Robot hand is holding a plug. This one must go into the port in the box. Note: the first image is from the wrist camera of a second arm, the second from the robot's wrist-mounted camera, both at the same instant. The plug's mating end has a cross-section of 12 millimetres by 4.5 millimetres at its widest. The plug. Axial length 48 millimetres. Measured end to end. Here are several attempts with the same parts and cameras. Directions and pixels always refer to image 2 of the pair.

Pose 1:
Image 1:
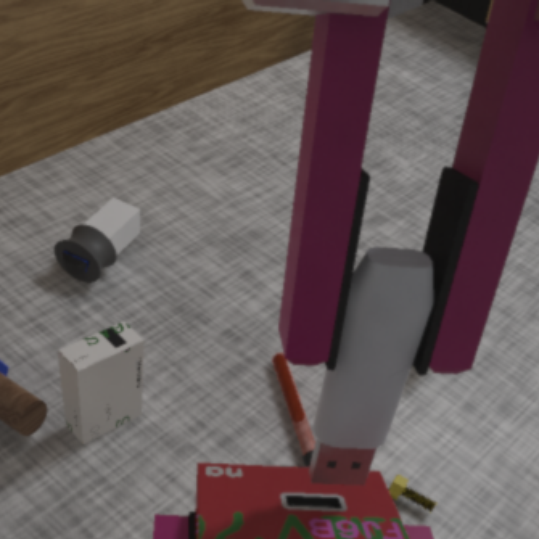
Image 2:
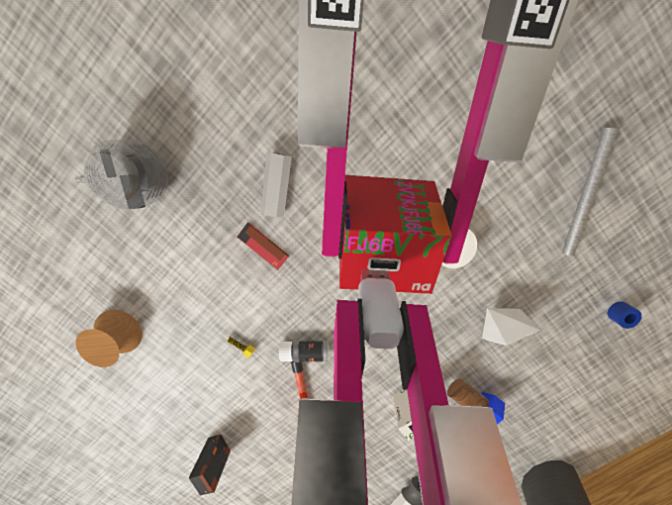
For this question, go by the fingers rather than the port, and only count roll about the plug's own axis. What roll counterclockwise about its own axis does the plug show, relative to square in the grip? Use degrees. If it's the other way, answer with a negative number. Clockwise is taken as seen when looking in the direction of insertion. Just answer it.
2

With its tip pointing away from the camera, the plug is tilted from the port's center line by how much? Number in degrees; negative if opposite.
11

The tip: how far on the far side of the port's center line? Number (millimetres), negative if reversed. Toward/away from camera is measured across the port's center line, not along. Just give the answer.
0.4
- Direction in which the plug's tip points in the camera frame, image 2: [0.00, -0.61, 0.79]

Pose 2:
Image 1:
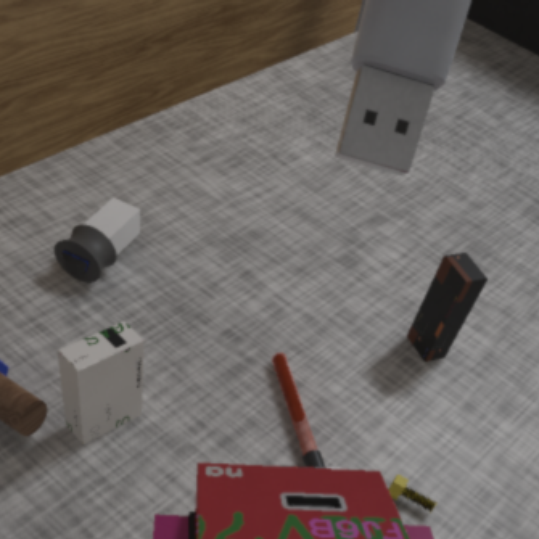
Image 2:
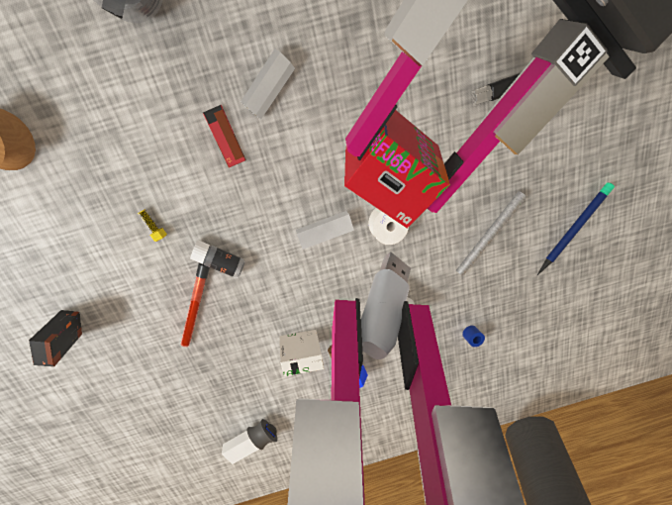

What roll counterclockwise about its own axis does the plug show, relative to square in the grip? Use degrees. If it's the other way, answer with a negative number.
-31

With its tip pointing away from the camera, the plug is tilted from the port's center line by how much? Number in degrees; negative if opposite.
0

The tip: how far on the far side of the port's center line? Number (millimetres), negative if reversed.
1.0
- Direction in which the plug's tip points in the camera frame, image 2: [0.27, -0.77, 0.58]

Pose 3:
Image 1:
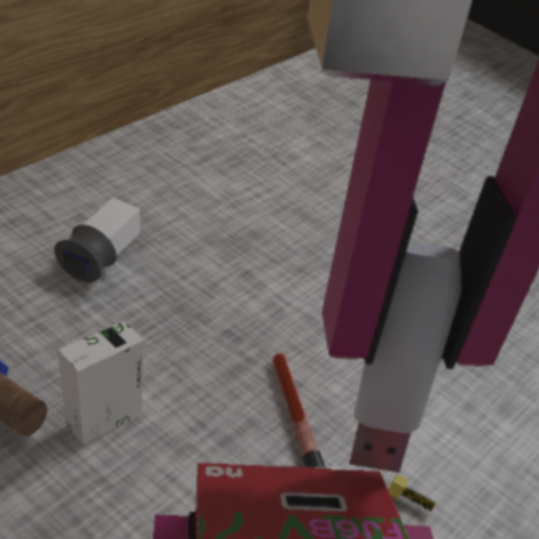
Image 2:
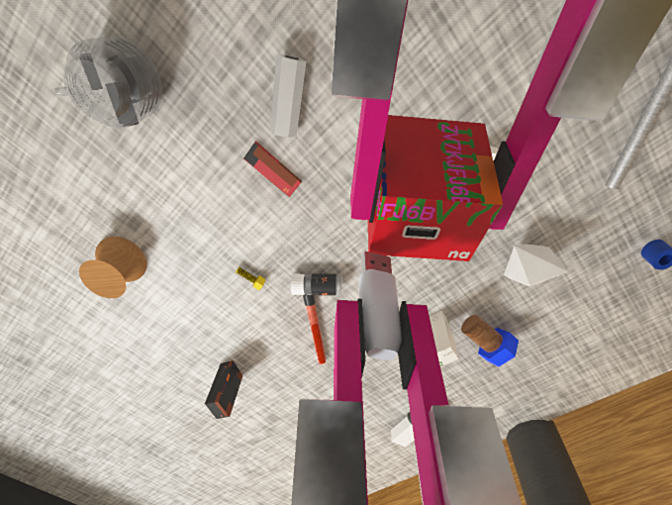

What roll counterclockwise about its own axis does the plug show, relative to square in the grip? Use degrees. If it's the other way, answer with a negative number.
-13

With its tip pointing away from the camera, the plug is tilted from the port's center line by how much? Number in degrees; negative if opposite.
6

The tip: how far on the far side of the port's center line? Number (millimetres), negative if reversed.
9.3
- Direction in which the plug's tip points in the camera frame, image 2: [0.00, -0.84, 0.54]

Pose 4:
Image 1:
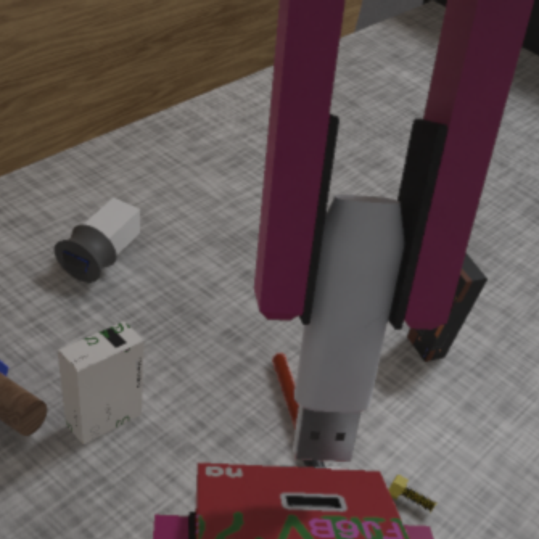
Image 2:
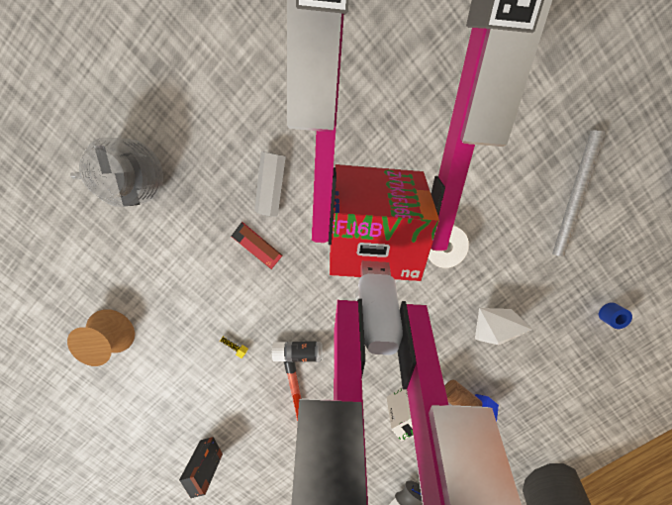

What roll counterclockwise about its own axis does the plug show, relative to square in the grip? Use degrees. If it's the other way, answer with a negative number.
0

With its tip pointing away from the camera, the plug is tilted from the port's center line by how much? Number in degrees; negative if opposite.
0

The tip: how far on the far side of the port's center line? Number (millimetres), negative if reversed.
0.0
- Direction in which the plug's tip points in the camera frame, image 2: [0.00, -0.74, 0.68]
